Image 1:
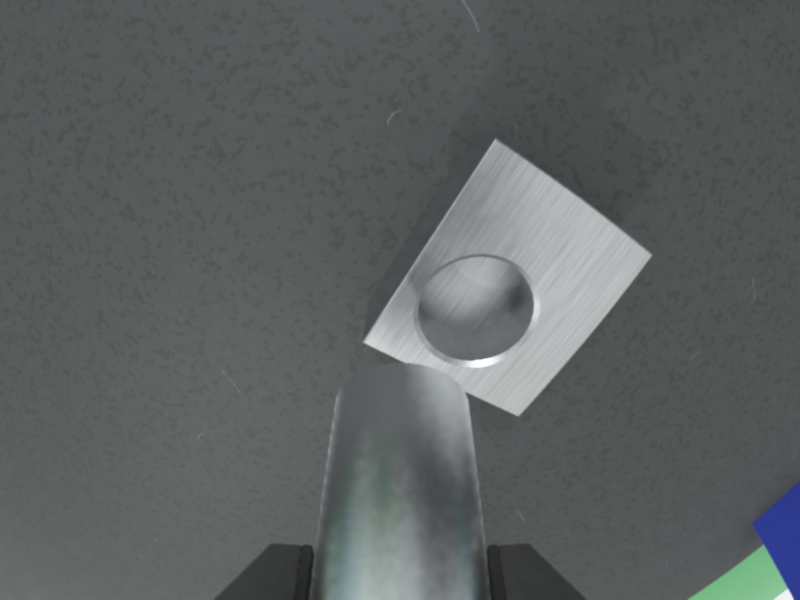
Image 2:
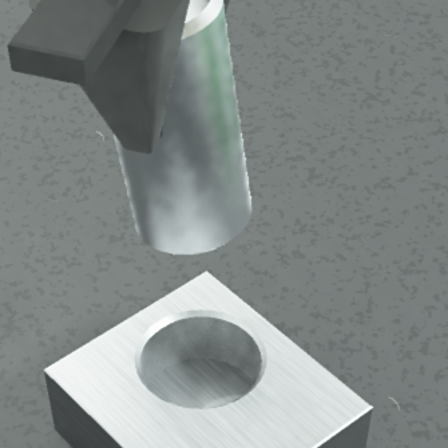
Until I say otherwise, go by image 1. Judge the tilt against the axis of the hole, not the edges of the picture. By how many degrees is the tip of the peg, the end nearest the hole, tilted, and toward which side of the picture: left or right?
2° to the right
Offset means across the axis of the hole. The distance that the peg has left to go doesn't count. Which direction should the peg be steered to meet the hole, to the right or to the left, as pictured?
It should be steered to the right.
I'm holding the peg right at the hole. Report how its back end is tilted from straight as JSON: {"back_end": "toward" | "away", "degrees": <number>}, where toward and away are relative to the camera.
{"back_end": "away", "degrees": 8}
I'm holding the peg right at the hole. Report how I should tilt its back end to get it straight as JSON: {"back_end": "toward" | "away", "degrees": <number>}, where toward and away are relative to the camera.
{"back_end": "toward", "degrees": 8}
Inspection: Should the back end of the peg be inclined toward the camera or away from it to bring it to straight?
The back end should be inclined 8° toward the camera.
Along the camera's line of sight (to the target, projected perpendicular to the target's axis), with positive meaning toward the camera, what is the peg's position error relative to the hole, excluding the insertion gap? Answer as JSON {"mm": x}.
{"mm": -5}
